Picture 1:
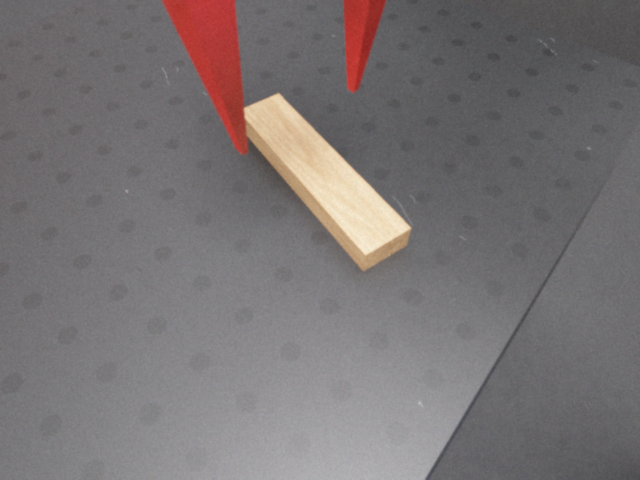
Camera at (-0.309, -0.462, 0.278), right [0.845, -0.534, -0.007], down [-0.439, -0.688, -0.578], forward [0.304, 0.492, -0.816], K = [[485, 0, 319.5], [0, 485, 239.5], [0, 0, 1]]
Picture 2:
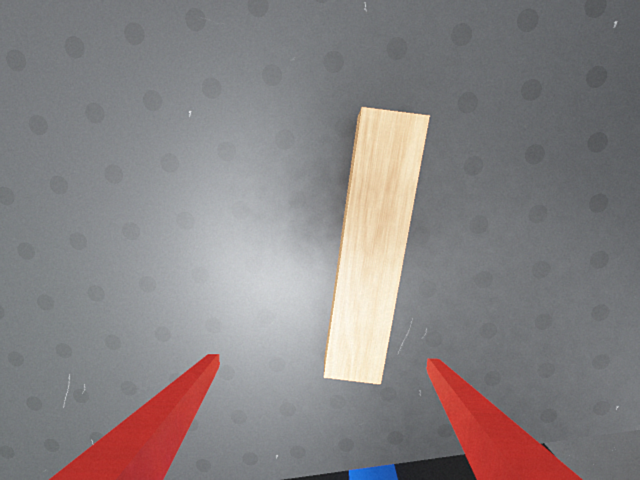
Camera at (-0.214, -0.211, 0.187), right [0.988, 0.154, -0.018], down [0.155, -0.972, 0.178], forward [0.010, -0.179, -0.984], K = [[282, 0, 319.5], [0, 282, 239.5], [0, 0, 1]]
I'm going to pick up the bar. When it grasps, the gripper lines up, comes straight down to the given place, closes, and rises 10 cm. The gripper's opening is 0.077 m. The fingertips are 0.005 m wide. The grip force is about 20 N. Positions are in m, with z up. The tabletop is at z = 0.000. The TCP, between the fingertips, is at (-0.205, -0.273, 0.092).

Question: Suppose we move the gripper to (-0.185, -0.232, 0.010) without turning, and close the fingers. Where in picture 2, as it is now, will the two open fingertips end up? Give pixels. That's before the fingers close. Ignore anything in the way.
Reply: (304, 228) and (426, 230)

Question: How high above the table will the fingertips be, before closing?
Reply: 0.010 m

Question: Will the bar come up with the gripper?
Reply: Yes

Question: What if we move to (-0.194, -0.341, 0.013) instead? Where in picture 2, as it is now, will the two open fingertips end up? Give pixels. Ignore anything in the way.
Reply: (268, 380) and (379, 383)
